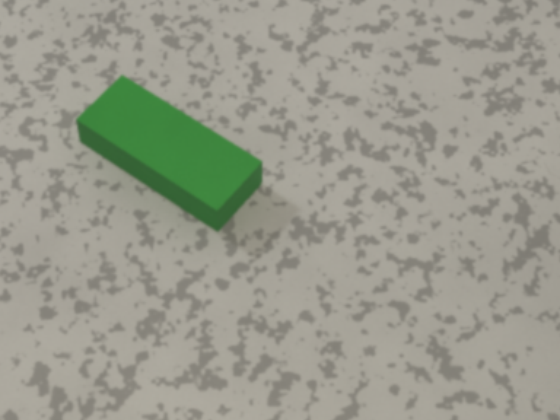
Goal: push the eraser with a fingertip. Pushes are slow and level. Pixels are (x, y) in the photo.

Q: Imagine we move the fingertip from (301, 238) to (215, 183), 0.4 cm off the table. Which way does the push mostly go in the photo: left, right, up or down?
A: left

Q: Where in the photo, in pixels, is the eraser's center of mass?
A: (168, 151)

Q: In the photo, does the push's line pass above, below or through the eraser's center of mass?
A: Through it

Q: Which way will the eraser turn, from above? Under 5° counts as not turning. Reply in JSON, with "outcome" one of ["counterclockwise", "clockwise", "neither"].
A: {"outcome": "neither"}
